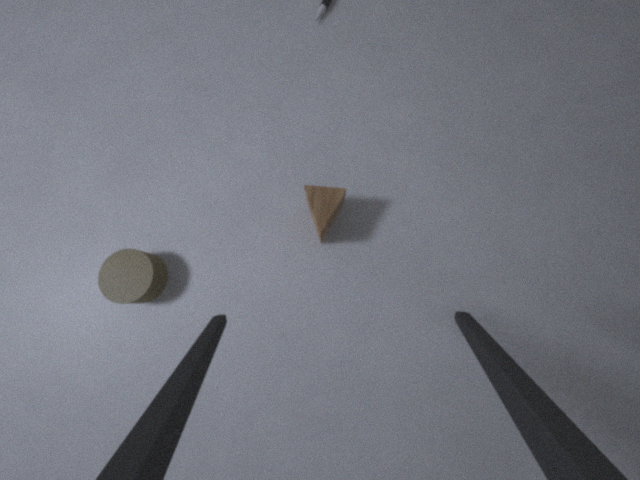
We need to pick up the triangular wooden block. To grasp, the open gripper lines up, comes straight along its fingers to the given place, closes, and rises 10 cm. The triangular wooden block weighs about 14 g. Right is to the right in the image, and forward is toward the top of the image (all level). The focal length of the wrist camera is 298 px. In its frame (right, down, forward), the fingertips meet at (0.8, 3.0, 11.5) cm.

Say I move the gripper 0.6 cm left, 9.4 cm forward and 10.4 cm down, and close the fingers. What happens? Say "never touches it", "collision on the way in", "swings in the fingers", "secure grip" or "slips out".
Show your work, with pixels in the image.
Open fingertips: (269, 188) and (380, 186)
Their height above the table: 2.6 cm
Way in: clear.
The fingers overlap it by 1.8 cm from their tips.
Width at the pads: 3.1 cm
Once gripped, the pads press on it head-on.
Weight: about 14 g
Center of mass: (323, 209)
The pads can hold that.
Answer: secure grip

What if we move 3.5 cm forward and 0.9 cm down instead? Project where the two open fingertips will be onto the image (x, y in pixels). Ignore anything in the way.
(238, 234) and (438, 231)

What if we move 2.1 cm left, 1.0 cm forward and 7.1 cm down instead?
(230, 296) and (370, 294)
